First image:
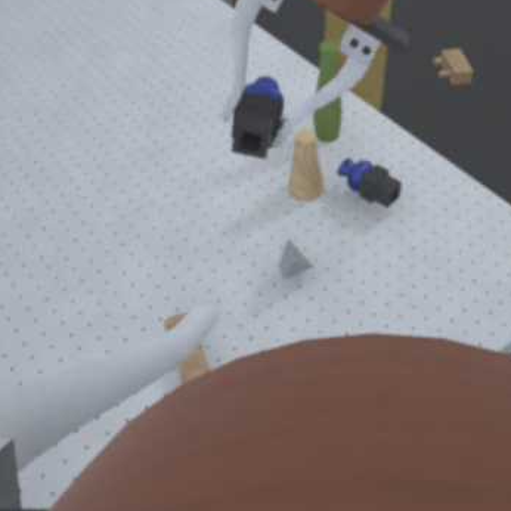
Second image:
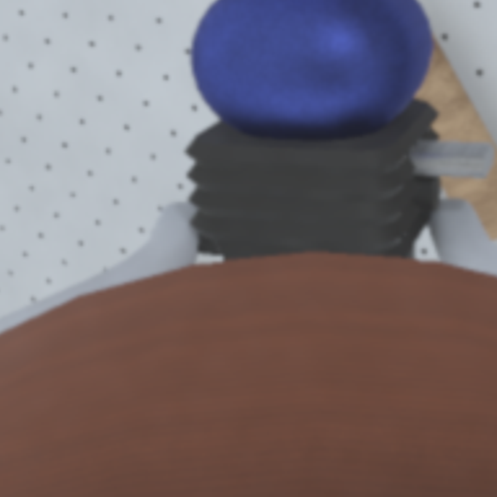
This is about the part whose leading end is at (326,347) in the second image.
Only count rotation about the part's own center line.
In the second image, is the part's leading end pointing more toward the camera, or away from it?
Away
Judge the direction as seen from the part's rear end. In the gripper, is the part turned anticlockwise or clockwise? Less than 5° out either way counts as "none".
Clockwise
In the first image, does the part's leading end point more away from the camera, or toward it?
Toward
